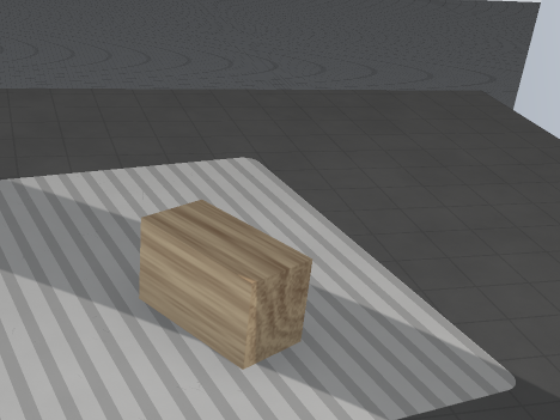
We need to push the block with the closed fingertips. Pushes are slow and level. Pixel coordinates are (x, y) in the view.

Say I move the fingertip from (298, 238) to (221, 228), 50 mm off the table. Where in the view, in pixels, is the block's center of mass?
(221, 279)

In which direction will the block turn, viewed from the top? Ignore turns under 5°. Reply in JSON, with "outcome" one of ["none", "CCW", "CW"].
{"outcome": "CCW"}
